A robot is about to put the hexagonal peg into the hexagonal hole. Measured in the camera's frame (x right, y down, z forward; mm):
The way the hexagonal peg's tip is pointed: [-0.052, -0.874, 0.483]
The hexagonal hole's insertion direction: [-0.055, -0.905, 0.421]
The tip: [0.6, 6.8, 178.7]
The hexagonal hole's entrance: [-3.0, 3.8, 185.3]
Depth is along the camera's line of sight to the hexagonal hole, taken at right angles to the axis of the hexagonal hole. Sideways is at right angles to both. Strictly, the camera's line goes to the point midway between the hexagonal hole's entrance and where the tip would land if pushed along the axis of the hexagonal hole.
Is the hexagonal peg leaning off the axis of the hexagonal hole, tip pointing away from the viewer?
Yes

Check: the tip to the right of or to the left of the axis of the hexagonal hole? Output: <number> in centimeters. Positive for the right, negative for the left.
0.34

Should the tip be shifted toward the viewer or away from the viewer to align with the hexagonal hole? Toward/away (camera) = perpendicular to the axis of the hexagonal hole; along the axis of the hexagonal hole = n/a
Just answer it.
Away
